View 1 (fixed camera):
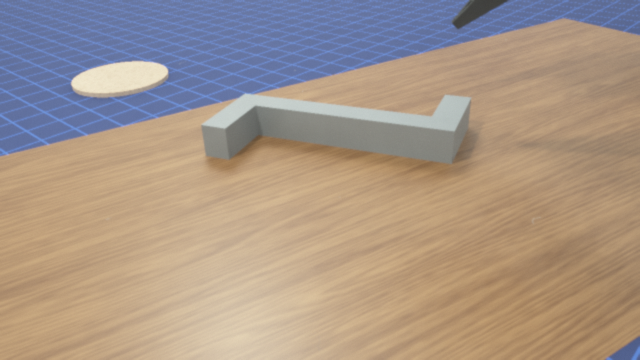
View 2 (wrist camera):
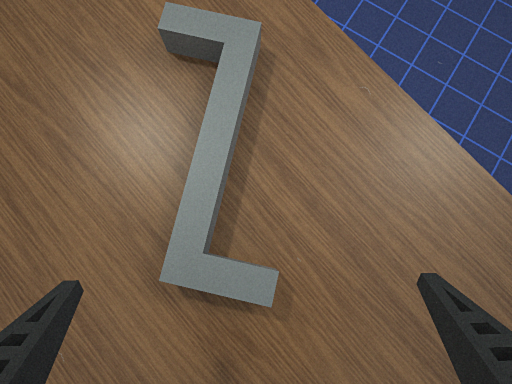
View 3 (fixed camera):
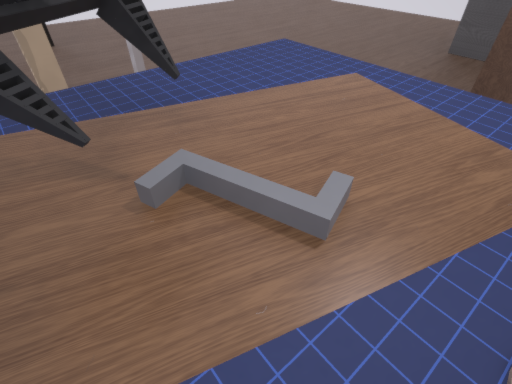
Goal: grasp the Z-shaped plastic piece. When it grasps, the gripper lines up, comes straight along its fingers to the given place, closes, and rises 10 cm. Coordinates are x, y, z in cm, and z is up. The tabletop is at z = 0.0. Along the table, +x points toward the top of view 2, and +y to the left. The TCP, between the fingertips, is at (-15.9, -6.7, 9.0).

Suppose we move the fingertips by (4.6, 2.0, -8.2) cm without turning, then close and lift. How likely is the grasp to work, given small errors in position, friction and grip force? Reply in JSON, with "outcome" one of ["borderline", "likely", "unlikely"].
{"outcome": "likely"}
